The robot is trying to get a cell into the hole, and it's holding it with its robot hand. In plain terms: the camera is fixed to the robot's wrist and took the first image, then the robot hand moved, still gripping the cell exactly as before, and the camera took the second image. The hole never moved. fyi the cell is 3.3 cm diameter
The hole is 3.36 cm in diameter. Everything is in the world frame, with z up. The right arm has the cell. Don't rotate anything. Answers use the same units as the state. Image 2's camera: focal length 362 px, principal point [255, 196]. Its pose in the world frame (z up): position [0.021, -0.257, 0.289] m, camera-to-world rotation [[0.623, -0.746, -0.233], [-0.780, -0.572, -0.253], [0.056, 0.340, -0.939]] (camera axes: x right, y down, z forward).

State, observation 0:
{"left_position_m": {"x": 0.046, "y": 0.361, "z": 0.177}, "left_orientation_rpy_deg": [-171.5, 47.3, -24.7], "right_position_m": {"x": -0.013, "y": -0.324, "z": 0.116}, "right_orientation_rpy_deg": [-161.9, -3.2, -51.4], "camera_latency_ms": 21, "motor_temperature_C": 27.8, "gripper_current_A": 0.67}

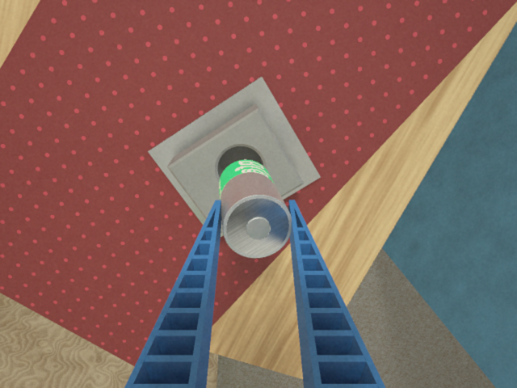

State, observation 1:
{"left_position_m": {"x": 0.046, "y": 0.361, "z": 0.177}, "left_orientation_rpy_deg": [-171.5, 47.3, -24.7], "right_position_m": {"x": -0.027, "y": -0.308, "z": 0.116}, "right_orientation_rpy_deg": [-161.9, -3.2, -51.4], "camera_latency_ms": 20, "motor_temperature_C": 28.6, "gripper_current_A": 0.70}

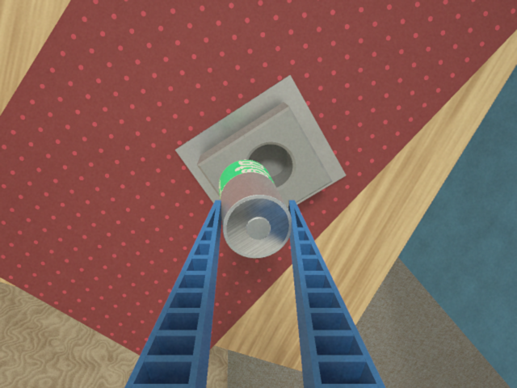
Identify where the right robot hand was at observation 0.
{"x": -0.013, "y": -0.324, "z": 0.116}
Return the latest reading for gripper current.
0.70 A
